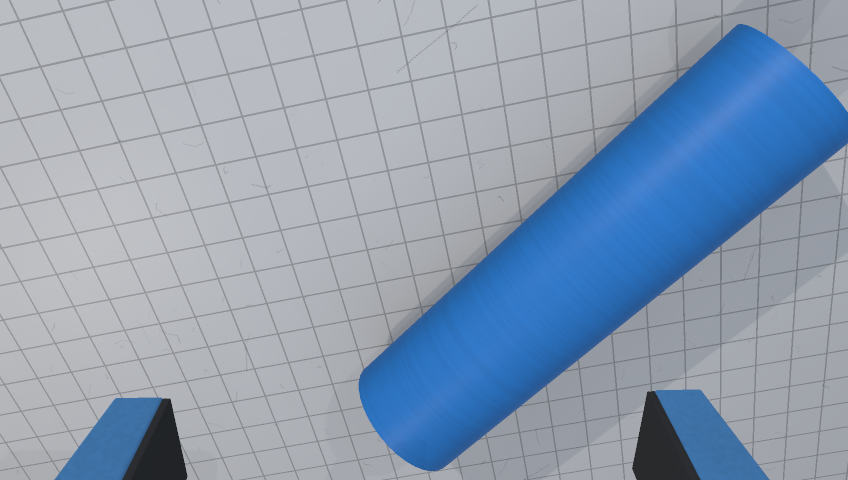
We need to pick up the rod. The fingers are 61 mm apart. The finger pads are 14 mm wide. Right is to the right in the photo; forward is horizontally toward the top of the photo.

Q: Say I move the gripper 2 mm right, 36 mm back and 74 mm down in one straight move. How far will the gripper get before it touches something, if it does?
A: About 67 mm

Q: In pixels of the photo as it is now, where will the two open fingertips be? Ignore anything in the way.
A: (298, 335) and (533, 332)

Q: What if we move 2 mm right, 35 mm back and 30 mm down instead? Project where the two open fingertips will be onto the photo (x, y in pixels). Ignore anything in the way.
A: (265, 460) and (572, 455)
